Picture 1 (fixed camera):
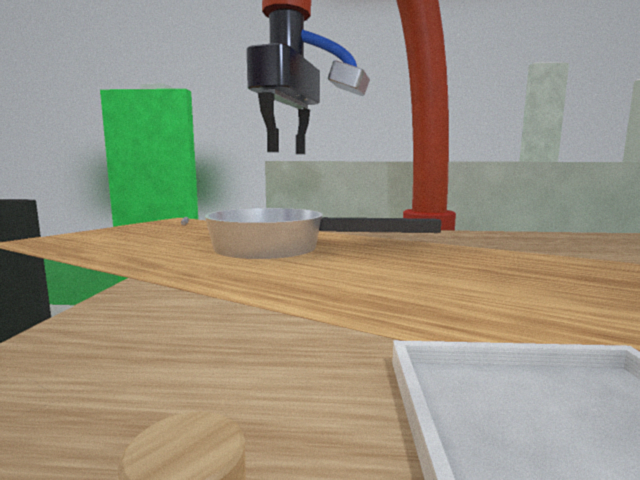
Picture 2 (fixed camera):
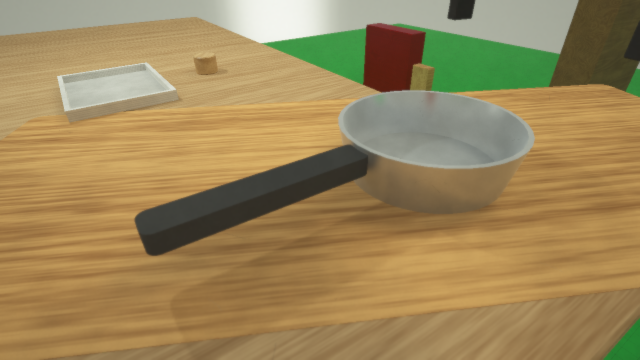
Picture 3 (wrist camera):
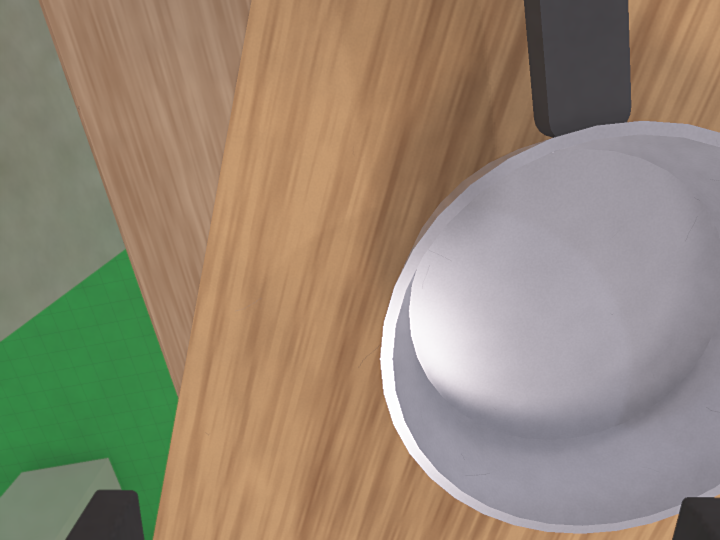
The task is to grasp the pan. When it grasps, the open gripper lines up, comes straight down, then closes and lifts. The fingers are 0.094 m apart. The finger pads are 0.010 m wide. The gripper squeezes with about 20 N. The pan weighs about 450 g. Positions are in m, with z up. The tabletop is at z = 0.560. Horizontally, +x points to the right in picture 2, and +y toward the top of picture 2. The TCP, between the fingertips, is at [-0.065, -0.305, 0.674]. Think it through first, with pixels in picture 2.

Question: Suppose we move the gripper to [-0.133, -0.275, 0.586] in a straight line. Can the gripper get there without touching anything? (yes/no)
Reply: Path of the gripper's tip: [530, 33] to [370, 161]
Height above the table: 0.114 m to 0.026 m
After 0.100 m, a finger hits the pan at [343, 120].
Answer: no
